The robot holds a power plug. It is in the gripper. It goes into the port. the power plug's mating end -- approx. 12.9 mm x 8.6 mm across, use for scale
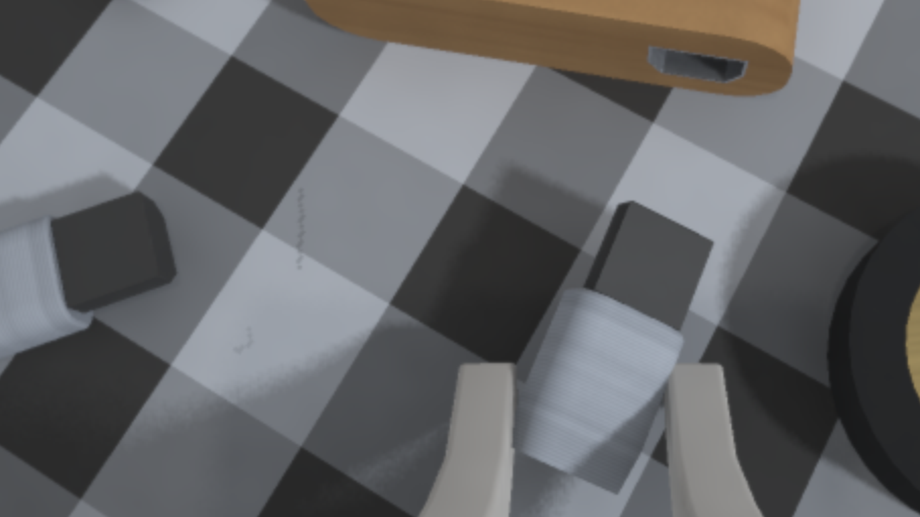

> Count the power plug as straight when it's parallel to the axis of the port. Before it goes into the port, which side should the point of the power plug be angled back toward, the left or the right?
It should be angled back toward the left.

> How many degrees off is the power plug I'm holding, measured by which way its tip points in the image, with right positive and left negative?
13°

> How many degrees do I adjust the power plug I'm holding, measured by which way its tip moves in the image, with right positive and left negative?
-13°

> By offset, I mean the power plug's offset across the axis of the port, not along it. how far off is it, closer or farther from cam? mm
closer, 3.1 mm

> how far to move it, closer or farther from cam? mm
farther, 3.1 mm

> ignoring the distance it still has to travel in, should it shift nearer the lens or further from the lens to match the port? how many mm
further from the lens, 3.1 mm

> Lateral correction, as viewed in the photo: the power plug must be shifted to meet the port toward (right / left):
Right
